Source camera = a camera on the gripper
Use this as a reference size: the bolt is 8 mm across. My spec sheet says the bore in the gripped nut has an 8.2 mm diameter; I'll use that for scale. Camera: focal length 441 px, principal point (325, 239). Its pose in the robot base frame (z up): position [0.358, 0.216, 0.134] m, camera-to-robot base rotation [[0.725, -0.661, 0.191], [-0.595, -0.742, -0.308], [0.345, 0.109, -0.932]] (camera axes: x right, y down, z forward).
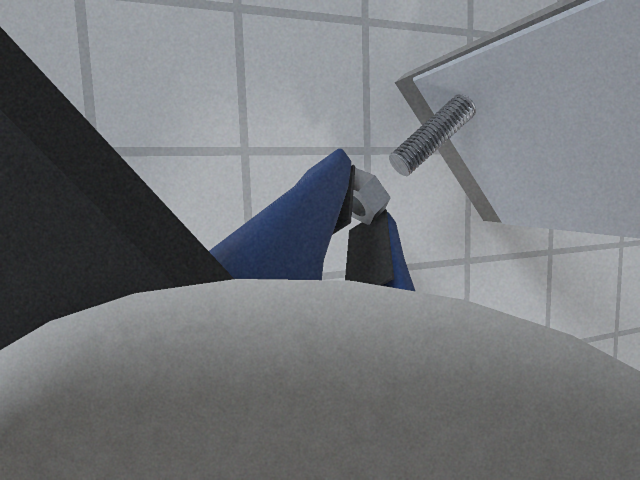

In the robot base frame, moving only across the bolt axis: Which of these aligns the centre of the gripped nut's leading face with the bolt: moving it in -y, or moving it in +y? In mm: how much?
0 mm

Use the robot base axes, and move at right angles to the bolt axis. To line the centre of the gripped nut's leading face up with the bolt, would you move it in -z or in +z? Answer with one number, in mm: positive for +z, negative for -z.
2
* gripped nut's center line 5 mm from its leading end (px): (358, 200)
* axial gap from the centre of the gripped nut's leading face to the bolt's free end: 10 mm

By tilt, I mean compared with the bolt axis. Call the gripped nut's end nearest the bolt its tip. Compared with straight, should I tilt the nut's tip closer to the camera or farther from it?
Closer to the camera.

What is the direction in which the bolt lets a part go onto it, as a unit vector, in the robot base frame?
[1.00, 0.00, 0.00]
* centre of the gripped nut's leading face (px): (370, 188)
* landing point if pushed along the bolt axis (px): (395, 165)
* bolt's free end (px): (398, 165)
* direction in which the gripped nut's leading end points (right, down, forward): [0.67, -0.67, 0.32]

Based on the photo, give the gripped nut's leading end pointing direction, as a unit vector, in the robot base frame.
[0.99, 0.00, -0.14]
